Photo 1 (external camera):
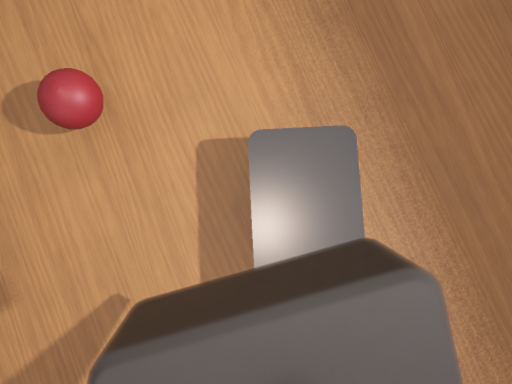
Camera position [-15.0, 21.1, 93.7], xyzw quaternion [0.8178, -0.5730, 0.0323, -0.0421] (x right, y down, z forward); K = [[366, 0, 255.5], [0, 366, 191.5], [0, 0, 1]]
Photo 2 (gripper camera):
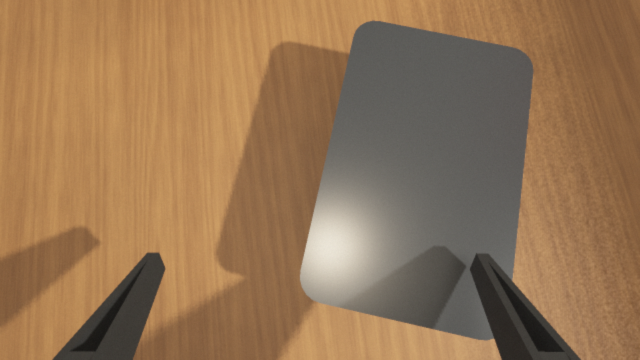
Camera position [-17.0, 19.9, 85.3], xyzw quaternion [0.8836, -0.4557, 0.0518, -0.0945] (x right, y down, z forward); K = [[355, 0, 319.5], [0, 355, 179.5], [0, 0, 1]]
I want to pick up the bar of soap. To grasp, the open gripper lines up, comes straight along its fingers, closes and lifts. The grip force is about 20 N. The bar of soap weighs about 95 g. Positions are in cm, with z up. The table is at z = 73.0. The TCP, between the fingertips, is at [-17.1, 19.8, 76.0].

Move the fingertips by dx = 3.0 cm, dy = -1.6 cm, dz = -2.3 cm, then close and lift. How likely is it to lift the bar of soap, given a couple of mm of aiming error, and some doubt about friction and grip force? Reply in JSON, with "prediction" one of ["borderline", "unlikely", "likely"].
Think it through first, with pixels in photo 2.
Open fingertips: [289, 212] and [529, 213]
Their height above the table: 0.7 cm
Way in: clear.
The fingers overlap it by 3.3 cm from their tips.
Width at the pads: 5.9 cm
Once gripped, the pads press on it about 5° from head-on.
Weight: about 95 g
Center of mass: [412, 174]
The pads can hold that.
Answer: {"prediction": "likely"}

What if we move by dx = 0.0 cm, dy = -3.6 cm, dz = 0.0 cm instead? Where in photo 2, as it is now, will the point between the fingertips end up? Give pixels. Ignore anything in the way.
[438, 348]
